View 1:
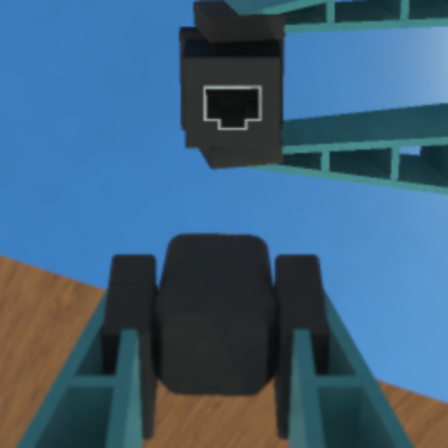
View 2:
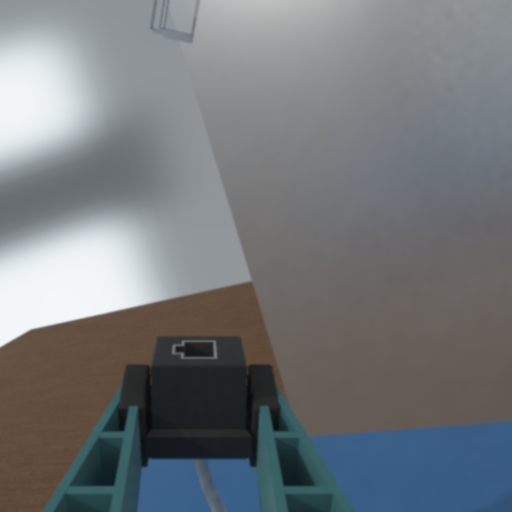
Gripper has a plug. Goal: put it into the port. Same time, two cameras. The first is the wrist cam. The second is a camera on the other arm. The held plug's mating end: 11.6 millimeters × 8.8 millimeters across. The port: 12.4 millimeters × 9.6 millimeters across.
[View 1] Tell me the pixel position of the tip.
(218, 250)
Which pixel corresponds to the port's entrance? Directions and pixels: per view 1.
(232, 103)
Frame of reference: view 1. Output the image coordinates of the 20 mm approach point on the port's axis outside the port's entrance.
(233, 132)
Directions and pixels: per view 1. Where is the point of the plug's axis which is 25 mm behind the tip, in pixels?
(216, 290)
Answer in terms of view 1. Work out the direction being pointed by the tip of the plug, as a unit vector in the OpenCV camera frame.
[0.00, -0.23, 0.97]
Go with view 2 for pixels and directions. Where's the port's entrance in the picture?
(198, 349)
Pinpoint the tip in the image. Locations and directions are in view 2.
(176, 36)
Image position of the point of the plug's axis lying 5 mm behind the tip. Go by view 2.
(180, 10)
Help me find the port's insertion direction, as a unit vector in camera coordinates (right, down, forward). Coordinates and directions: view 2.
[0.00, 0.95, 0.32]
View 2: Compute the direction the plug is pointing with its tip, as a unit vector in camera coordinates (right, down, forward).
[-0.19, 0.93, 0.31]
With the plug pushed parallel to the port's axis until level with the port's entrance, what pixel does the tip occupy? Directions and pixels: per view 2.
(179, 345)
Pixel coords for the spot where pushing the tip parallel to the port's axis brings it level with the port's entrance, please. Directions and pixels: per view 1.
(219, 123)
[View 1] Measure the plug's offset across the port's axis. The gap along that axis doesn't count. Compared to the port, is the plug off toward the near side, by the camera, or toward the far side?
Toward the far side, 4.8 mm.
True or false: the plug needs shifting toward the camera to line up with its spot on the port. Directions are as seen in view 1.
True
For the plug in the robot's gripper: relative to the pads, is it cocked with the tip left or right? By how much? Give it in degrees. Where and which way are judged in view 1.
1 deg right
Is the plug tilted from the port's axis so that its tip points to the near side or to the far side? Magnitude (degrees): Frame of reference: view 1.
11 deg to the far side
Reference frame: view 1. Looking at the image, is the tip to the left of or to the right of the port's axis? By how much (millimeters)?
3.2 mm left
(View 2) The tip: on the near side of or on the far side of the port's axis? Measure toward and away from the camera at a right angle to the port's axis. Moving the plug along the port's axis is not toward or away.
Far side
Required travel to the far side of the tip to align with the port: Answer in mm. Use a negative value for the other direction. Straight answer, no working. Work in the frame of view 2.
-3.2
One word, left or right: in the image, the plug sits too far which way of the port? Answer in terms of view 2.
left
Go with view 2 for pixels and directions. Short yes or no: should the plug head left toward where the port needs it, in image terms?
No
